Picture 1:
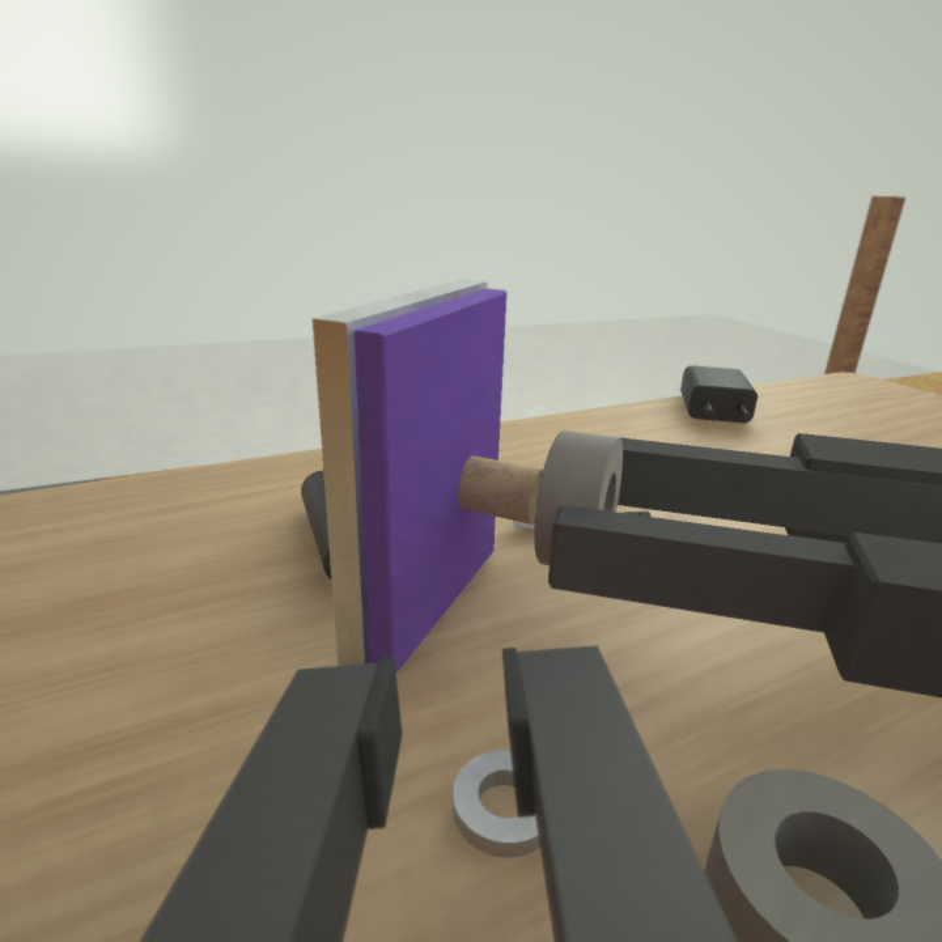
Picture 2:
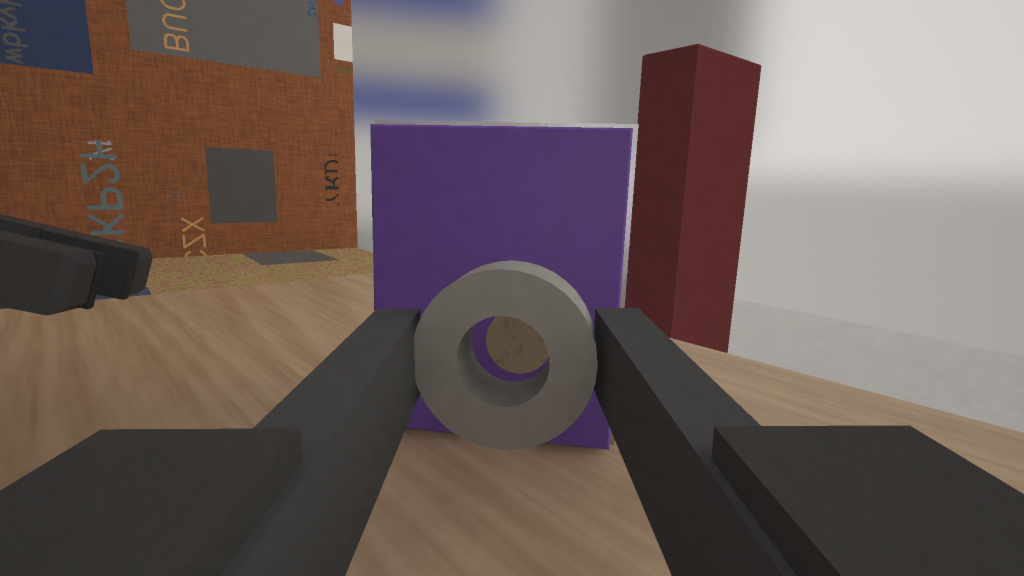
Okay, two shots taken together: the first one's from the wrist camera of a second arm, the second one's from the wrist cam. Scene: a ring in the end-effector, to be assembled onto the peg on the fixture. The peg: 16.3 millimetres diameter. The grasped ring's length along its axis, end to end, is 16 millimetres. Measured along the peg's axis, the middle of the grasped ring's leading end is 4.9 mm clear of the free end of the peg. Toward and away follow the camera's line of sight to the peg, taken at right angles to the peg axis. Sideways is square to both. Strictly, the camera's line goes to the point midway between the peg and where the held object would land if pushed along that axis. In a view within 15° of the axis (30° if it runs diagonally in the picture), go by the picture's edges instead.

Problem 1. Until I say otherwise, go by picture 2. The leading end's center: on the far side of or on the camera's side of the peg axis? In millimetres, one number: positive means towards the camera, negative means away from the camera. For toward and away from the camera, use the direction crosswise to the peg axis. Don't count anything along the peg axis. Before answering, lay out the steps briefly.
Picture 2: leading end at (512, 341), peg at (518, 341)
Picture 1: leading end at (553, 497), peg at (537, 497)
Let g be the gap along the axis, d the offset away from picture 2's camera, and s the offset to the right in picture 2
s ≈ -1.3 mm
In picture 2 it looks 0.7 mm out along the axis: 0.32 g + 0.95 d + 0.02 s = 0.7
In picture 1 it looks 4.4 mm out along the axis: 0.97 g + 0.01 d + 0.25 s = 4.4
Solving: g = 4.9 mm, d = -0.9 mm
So: +0.9

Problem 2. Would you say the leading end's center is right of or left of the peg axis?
Left

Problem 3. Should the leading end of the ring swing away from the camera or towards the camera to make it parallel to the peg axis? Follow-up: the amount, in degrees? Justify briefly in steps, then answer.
Leading end at (512, 341)
10 mm back along its center line: (506, 354)
If it were straight, that would be at (504, 355)
The difference has a component of 1.7 px towards the camera
At about 4.36 px/mm, that's 1.7 / 4.36 = 0.4 mm
Its rear end leans asin(0.4 / 10) = 2° that way, so its leading end points away from the camera
So: Towards, 2°

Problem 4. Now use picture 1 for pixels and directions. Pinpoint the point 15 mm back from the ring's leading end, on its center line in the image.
(606, 506)

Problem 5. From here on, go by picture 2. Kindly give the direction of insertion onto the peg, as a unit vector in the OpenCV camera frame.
[0.16, -0.19, 0.97]

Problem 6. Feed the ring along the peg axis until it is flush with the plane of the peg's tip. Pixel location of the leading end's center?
(515, 336)

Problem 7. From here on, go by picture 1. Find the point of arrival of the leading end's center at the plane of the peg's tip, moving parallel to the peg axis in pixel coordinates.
(537, 493)

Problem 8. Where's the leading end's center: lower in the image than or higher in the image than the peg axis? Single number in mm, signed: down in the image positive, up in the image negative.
-0.9

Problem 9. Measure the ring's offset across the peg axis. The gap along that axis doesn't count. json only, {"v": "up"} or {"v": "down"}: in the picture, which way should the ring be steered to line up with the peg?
{"v": "down"}

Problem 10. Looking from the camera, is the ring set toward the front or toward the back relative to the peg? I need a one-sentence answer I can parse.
It is set toward the front.

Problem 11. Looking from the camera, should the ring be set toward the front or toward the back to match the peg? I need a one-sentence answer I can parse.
It should be set toward the back.
